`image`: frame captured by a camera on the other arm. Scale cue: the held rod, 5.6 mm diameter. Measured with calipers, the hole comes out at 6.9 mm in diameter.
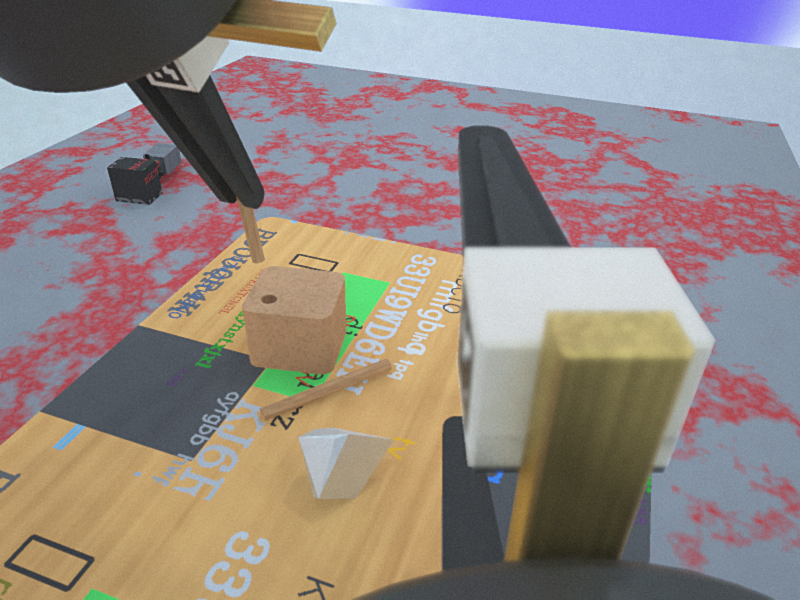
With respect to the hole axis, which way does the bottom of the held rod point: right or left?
right
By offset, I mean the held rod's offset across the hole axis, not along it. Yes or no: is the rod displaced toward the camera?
No
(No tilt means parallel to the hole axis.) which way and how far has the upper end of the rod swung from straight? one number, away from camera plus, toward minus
+5°
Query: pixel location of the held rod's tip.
(258, 260)
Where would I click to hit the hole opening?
(269, 298)
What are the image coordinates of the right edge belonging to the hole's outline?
(276, 297)
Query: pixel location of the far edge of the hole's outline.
(268, 294)
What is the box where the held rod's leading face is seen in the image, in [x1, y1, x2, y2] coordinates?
[252, 257, 264, 263]
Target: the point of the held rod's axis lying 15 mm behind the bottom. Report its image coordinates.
(251, 229)
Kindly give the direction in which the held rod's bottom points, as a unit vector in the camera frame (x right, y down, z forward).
[0.09, 0.84, 0.53]
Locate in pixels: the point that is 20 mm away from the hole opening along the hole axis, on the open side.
(264, 259)
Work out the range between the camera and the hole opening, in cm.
27.8 cm
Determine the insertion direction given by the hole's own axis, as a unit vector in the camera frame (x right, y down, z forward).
[-0.03, 0.81, 0.58]
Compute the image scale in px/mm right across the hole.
2.3
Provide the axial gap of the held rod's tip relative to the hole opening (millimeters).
12.7
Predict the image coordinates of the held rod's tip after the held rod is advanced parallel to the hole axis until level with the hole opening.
(261, 284)
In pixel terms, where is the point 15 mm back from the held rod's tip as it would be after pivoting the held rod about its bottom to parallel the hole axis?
(254, 230)
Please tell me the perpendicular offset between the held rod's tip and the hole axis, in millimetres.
12.3
